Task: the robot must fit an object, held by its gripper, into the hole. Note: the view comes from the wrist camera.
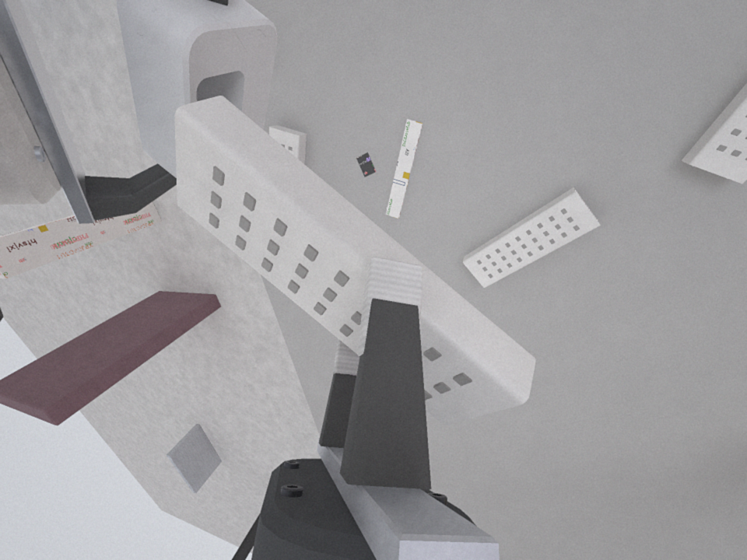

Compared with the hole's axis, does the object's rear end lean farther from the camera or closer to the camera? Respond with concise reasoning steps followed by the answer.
If it were straight, the object would be seen about 56° from end-on
It's seen about 58° from end-on
Its rear end leans 58 - 56 = 2° farther from the camera, so its tip points closer to the camera
Answer: Farther
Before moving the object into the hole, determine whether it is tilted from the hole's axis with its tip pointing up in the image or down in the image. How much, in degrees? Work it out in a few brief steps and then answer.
Tip at [199, 156]
50 mm back along its center line: [312, 250]
If it were straight, that would be at [313, 246]
The difference has a component of 3.7 px down in the image
At about 2.91 px/mm, that's 3.7 / 2.91 = 1.3 mm
Its rear end leans asin(1.3 / 50) = 1° that way, so its tip points up in the image
Answer: Up, 1°
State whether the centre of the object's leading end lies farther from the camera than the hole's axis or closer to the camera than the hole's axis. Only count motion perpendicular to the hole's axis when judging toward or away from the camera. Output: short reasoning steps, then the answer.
Tip at [199, 156], hole at [220, 131]
Gap along the axis ≈ 11.0 mm
Pushed straight in, it lands at [174, 136]
Its miss has a component of 32.7 px closer to the camera
Scale that way ≈ 1.95 px/mm
Offset = 32.7 / 1.95 = 16.8 mm
Answer: Closer
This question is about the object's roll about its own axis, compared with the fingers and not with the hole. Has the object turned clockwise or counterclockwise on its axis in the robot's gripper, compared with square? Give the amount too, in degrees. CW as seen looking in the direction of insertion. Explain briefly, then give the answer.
Across its tip, its midline runs from [175, 165] to [220, 147]
Square in the fingers, that would run from [177, 171] to [220, 142]
So it's rolled about 17° clockwise
Answer: Clockwise, 17°
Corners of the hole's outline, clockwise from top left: [196, 80], [245, 68], [236, 165], [198, 184]
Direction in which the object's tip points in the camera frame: [-0.77, -0.64, -0.02]
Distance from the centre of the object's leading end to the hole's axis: 20.6 mm
